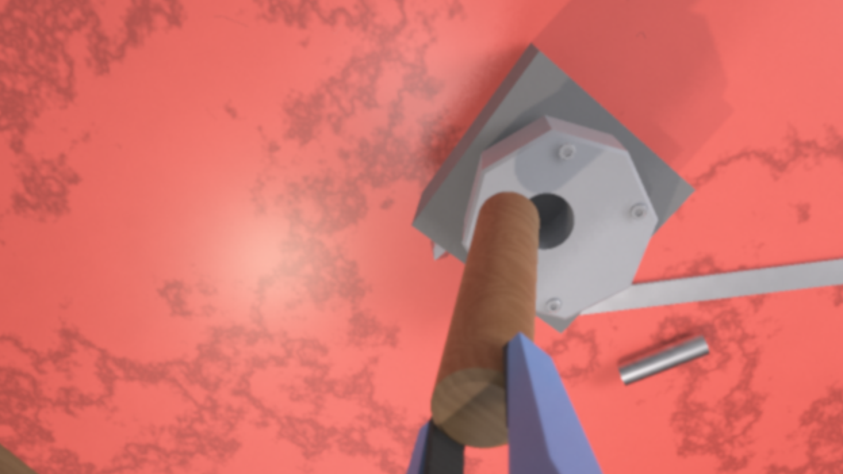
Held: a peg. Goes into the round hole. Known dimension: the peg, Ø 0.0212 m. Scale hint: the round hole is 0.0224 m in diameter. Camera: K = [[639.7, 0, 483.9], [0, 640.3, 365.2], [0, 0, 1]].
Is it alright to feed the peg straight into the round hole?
No. Swing the peg's tail end 5.7 deg right and 3.1 deg towards the camera, pivoting on its leading end. Move the peg 1.31 cm right and 1.21 cm away from the camera. Then guide it straight in.
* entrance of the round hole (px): (545, 221)
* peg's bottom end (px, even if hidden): (508, 219)
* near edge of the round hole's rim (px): (540, 193)
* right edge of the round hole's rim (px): (574, 215)
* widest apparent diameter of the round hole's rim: 59 px
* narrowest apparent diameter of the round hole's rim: 55 px
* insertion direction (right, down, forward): [0.00, -0.50, 0.87]
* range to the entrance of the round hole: 25.5 cm
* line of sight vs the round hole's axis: 17.9 deg
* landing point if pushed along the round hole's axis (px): (506, 199)
